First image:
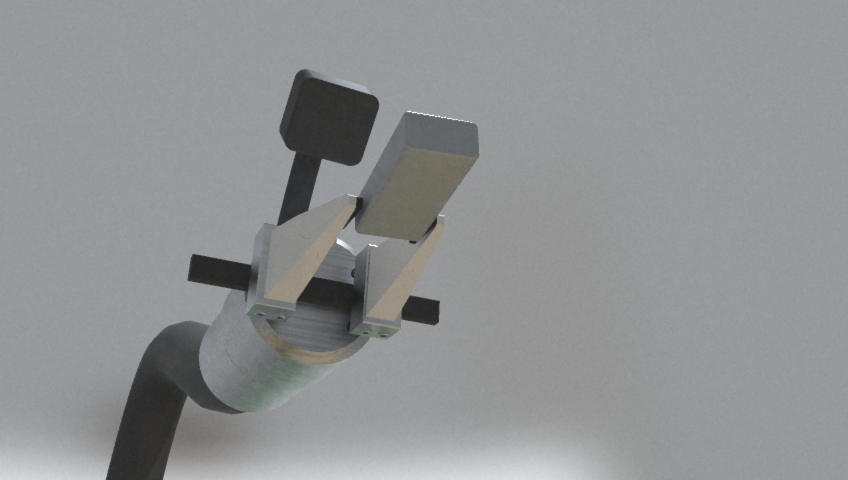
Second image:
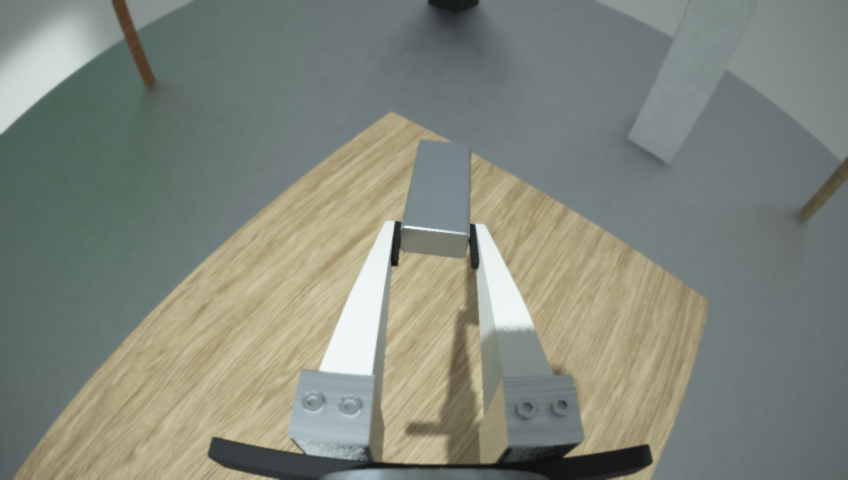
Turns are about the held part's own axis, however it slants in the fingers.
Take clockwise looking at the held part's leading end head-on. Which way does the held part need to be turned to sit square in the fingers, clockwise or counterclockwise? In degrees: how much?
clockwise, 2°
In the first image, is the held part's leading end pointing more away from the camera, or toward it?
toward
